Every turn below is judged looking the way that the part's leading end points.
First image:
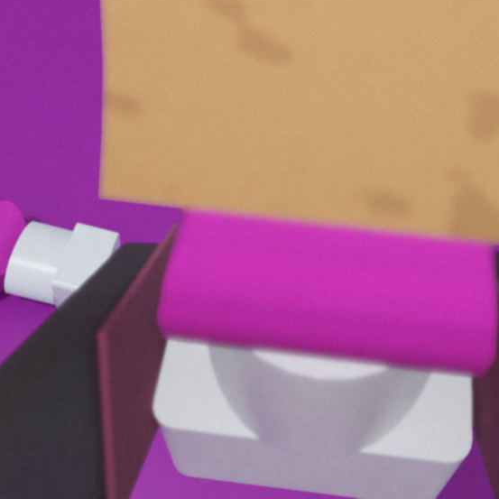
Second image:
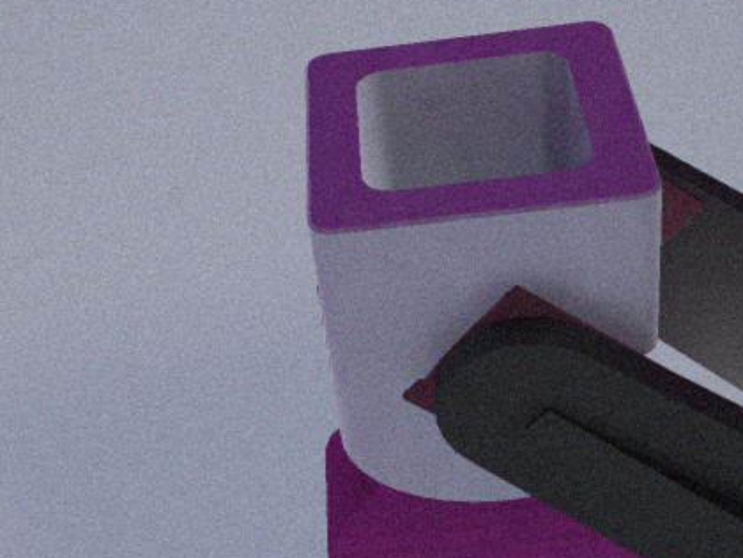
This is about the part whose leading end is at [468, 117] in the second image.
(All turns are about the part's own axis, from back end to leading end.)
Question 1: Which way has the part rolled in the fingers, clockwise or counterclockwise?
clockwise
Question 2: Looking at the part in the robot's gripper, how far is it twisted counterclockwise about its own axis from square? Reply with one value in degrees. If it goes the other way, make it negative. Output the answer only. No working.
-4
